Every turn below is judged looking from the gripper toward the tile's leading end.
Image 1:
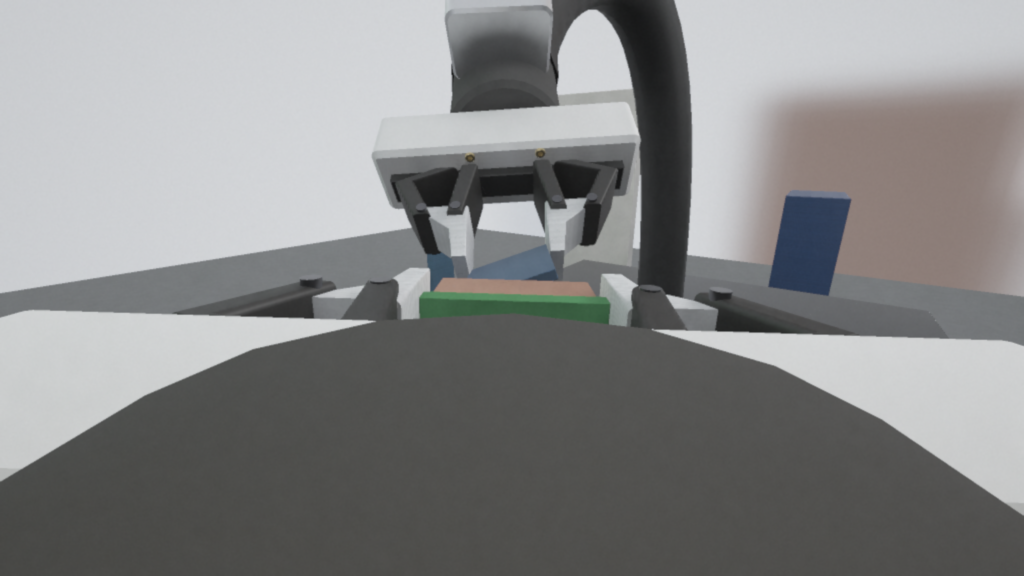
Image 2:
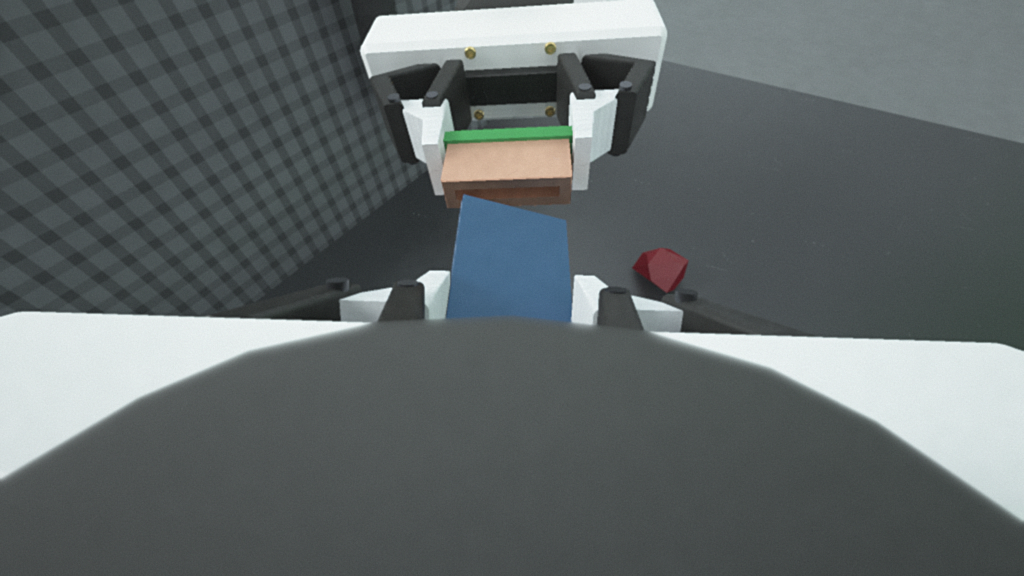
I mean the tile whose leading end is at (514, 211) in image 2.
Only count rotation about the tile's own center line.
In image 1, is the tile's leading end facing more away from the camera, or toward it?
toward
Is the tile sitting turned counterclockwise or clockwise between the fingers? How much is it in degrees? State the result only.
16 deg clockwise
